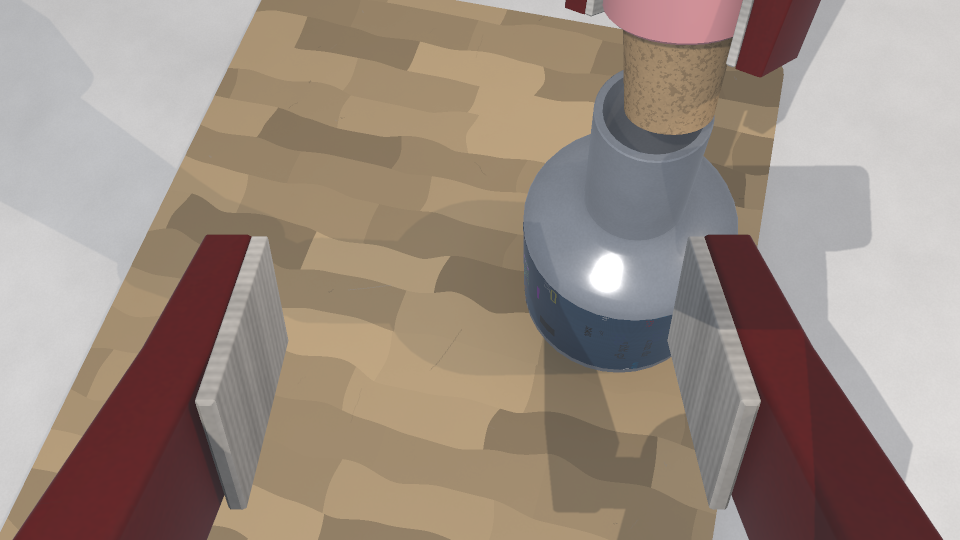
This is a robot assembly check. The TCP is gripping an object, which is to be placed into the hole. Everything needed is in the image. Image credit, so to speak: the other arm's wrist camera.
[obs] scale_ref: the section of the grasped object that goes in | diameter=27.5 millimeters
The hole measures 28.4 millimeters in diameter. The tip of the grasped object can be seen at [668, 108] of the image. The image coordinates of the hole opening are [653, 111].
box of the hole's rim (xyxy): [602, 70, 705, 154]
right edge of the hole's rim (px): [705, 121]
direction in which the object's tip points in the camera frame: [0.06, 0.71, 0.70]
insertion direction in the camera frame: [0.06, 0.43, 0.90]
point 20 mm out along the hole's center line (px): [664, 65]
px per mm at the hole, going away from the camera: 3.0
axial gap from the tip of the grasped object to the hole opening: 5.4 mm
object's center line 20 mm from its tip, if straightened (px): [681, 60]
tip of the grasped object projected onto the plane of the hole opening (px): [666, 120]
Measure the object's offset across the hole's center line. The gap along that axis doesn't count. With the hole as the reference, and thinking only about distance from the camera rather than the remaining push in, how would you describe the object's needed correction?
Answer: Further from the camera
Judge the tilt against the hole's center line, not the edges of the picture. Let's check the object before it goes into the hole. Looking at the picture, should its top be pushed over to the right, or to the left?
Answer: Right
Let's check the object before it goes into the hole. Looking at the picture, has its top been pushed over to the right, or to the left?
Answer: Left
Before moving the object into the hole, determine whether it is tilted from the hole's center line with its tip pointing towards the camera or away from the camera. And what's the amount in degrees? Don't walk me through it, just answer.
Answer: 19 degrees towards
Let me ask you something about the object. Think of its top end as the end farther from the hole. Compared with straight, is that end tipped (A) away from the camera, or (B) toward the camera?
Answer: A
